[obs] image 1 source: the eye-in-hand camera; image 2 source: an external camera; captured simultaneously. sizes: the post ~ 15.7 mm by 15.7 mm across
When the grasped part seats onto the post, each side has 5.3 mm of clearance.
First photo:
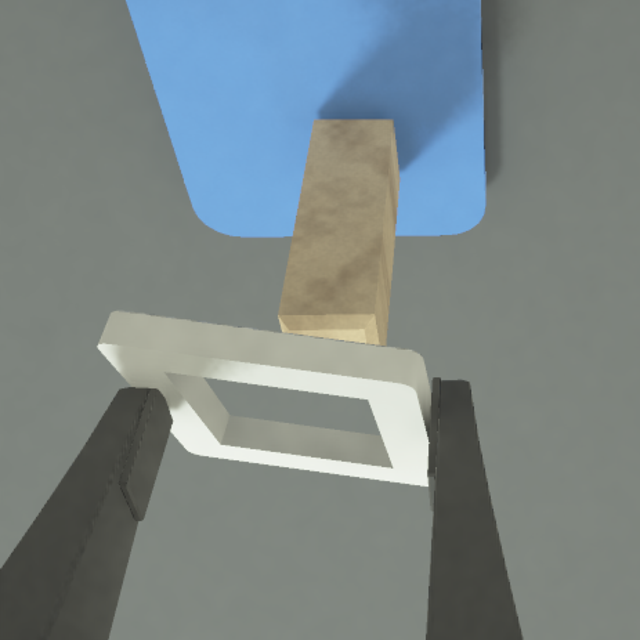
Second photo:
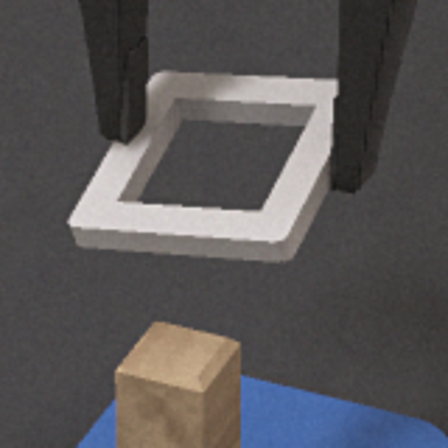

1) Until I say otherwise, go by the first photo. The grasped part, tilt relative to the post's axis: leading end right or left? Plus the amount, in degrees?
right, 7 deg
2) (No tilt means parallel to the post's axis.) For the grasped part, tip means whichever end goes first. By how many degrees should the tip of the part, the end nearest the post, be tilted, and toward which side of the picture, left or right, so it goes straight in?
7° to the left
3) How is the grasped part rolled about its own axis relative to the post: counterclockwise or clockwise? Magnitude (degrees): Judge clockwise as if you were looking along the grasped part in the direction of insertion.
0 deg
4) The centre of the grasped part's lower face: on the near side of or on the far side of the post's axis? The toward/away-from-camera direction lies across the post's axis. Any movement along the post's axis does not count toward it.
near side
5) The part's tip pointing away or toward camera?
toward
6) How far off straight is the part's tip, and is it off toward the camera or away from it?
15°, toward the camera
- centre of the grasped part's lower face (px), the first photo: (297, 392)
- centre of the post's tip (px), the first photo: (331, 353)
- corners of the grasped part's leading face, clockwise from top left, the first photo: (106, 307), (422, 349), (446, 459), (200, 425)
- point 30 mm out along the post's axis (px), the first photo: (311, 509)
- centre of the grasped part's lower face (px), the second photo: (224, 175)
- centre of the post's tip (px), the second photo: (178, 348)
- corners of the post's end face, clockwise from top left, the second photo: (159, 321), (226, 337), (197, 375), (129, 359)
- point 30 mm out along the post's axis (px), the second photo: (177, 192)
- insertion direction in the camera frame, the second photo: [0.01, 0.87, 0.49]
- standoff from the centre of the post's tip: 22.6 mm
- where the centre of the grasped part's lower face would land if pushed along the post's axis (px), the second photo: (223, 290)
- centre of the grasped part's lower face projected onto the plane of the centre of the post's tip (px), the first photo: (315, 275)
